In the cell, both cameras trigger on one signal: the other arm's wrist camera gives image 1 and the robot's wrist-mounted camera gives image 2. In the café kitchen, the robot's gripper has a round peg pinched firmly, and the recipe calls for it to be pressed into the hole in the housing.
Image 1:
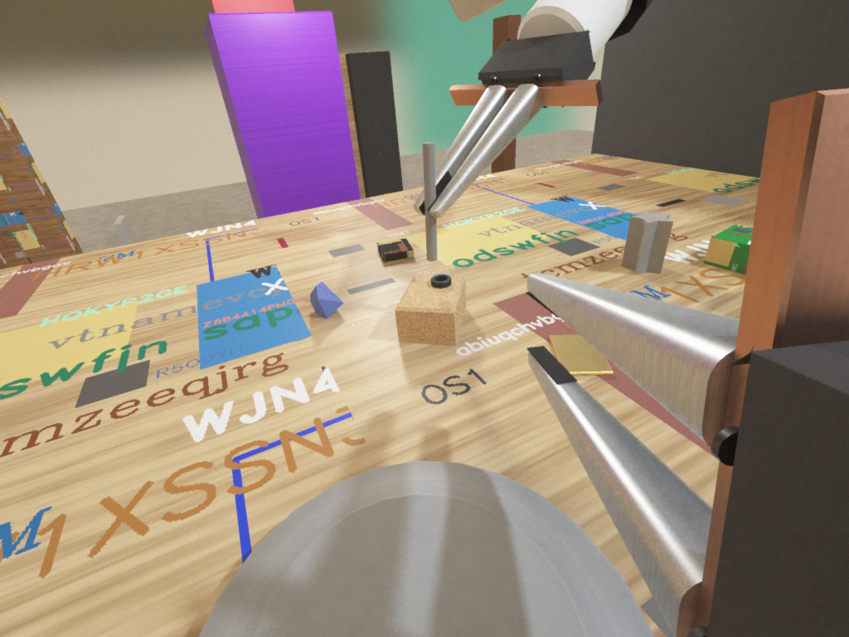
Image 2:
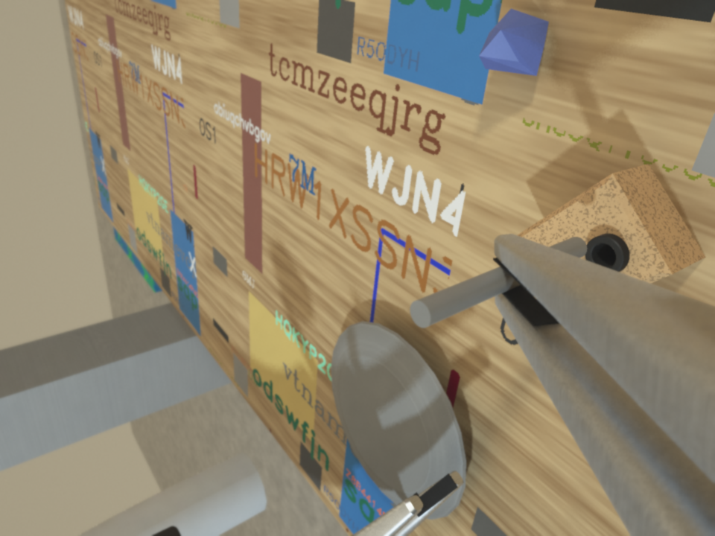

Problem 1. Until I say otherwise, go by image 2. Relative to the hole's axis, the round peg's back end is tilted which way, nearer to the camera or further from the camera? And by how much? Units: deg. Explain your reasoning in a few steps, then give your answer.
Tip at (576, 247)
50 mm back along its center line: (474, 291)
If it were straight, that would be at (468, 288)
The difference has a component of 4.5 px nearer to the camera
At about 2.67 px/mm, that's 4.5 / 2.67 = 1.7 mm
Its back end leans asin(1.7 / 50) = 2° that way, so its tip points further from the camera
So: Nearer, 2 degrees
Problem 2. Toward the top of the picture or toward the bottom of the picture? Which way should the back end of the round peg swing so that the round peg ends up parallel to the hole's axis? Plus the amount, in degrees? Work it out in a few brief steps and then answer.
Tip at (576, 247)
50 mm back along its center line: (474, 291)
If it were straight, that would be at (468, 288)
The difference has a component of 5.0 px toward the bottom of the picture
At about 3.8 px/mm, that's 5.0 / 3.8 = 1.3 mm
Its back end leans asin(1.3 / 50) = 1° that way, so its tip points toward the top of the picture
So: Up, 1 degree
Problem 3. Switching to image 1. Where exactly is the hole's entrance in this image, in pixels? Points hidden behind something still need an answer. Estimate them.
(440, 278)
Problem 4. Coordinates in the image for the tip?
(432, 259)
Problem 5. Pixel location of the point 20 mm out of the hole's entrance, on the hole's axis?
(439, 249)
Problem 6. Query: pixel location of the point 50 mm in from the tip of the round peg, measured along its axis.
(429, 179)
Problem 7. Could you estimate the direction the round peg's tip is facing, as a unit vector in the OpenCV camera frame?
[0.04, 0.87, 0.49]
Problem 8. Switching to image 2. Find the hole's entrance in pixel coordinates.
(603, 256)
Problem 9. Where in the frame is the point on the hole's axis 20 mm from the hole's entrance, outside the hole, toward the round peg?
(567, 270)
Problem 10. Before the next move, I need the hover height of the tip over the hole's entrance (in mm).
12.5 mm
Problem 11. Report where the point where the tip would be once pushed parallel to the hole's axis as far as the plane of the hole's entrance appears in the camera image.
(598, 239)
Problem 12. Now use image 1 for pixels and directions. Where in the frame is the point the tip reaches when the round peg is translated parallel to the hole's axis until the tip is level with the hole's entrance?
(433, 276)
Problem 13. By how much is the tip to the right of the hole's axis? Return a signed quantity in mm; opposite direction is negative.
-5.1
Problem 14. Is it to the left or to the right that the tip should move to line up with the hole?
Right
